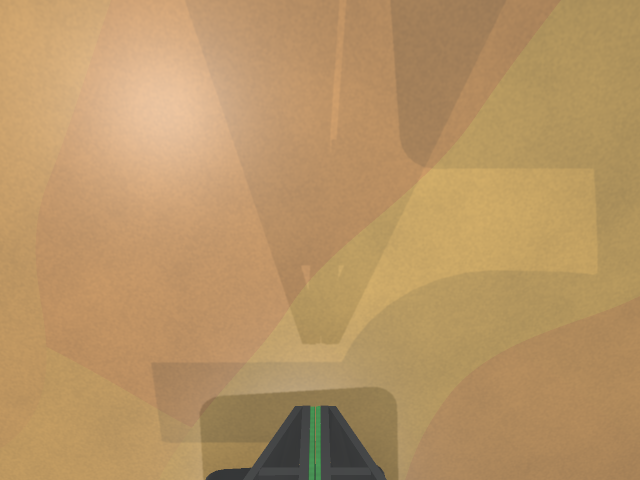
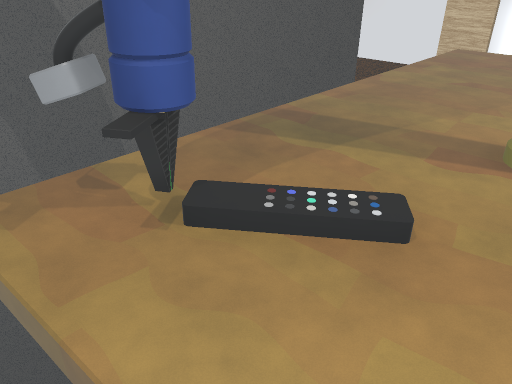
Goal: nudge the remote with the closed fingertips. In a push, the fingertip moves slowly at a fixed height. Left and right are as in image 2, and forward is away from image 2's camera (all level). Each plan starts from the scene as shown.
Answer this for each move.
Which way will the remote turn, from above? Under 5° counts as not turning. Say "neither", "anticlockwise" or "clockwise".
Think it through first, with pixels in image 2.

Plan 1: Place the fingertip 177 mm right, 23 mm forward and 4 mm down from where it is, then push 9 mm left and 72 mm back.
Center of mass: (295, 209)
Path: (372, 184) to (383, 227)
Looking along the push, its line passes 65 mm left of the center of mass.
Pushing on the left turns it clockwise.
Answer: clockwise

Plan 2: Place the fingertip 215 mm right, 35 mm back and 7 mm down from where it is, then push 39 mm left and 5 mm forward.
Center of mass: (295, 209)
Path: (439, 221) to (386, 217)
The line of the push goes through the center of mass.
That leaves almost no lever to turn it.
Answer: neither

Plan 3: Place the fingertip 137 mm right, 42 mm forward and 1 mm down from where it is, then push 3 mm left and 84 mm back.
Center of mass: (295, 209)
Path: (323, 171) to (335, 218)
Looking along the push, its line passes 28 mm left of the center of mass.
Pushing on the left turns it clockwise.
Answer: clockwise

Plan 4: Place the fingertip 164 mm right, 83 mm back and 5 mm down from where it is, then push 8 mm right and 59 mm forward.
Center of mass: (295, 209)
Path: (390, 257) to (378, 212)
Looking along the push, its line passes 65 mm right of the center of mass.
Pushing on the right turns it counterclockwise.
Answer: anticlockwise

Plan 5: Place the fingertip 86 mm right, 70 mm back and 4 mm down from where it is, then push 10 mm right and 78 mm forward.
Center of mass: (295, 209)
Path: (271, 242) to (280, 190)
Looking along the push, its line passes 14 mm left of the center of mass.
Pushing on the left turns it clockwise.
Answer: clockwise

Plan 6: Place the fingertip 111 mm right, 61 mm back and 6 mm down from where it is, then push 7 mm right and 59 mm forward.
Center of mass: (295, 209)
Path: (305, 238) to (307, 198)
Looking along the push, its line passes 9 mm right of the center of mass.
Pushing on the right turns it counterclockwise.
Answer: anticlockwise
